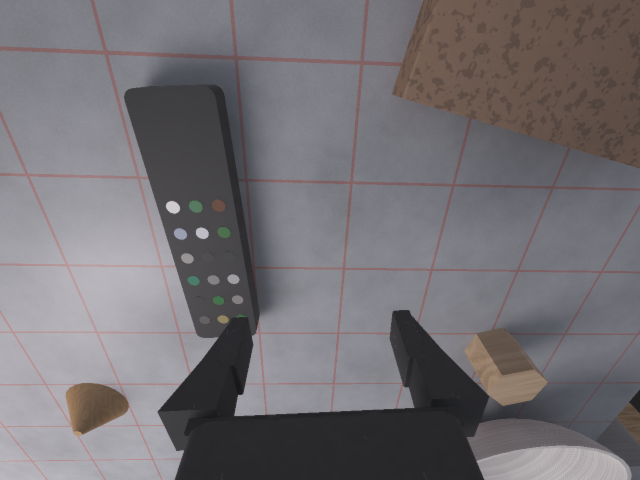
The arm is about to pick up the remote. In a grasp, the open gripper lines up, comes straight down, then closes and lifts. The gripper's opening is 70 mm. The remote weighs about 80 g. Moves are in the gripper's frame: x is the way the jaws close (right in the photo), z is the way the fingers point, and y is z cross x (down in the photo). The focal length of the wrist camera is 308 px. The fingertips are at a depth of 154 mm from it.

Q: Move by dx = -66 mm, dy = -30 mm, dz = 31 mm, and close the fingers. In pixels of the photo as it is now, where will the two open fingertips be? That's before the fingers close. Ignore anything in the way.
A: (129, 252) and (259, 247)

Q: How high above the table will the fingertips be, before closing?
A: 25 mm

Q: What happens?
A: The fingers miss it, and close on air.
